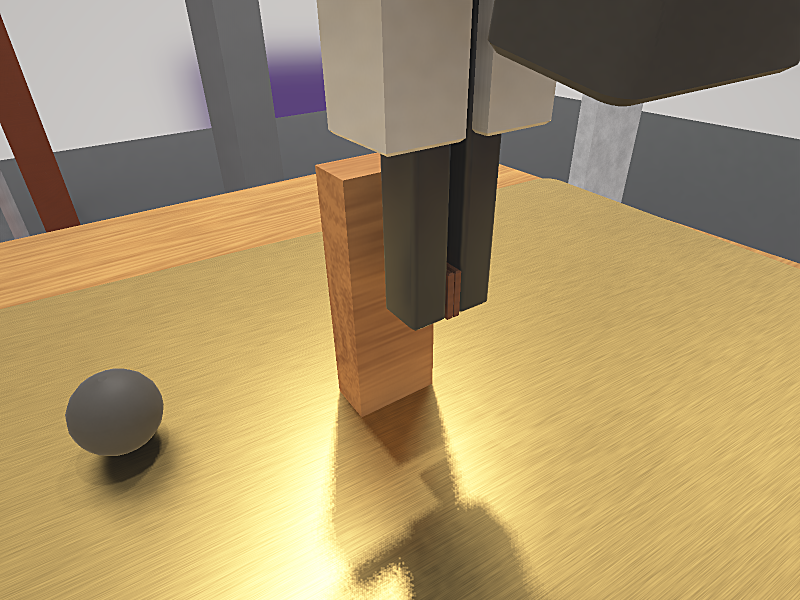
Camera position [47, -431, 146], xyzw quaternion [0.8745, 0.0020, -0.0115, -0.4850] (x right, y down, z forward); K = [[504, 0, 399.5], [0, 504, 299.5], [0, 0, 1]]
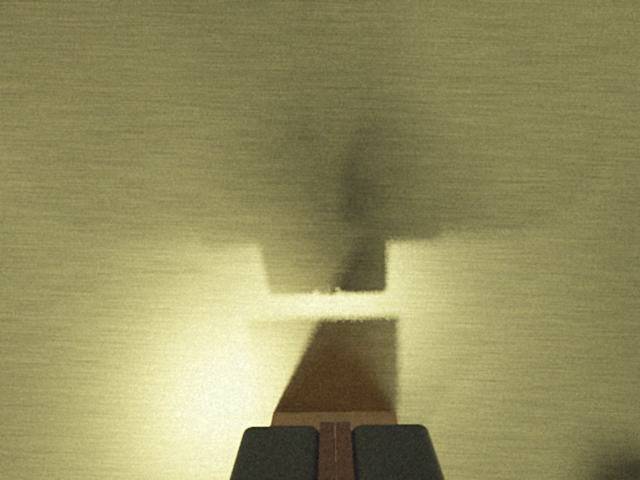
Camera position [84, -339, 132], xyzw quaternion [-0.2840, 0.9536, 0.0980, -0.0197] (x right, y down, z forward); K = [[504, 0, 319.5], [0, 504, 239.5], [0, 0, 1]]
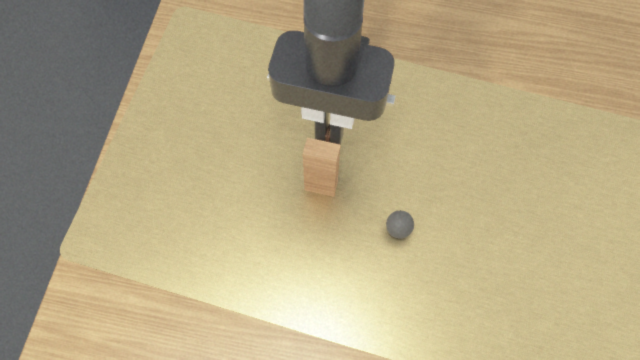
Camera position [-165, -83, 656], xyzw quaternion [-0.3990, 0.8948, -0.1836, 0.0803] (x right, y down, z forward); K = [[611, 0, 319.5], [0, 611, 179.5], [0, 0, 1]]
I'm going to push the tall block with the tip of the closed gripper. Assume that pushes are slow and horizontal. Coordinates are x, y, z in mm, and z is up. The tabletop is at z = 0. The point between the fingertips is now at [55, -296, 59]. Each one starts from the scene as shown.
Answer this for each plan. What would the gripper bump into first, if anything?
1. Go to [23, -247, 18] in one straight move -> The tall block
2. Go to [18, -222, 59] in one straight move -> The tall block
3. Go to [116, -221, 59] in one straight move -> Nothing
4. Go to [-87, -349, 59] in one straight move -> Nothing
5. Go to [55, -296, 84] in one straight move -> Nothing
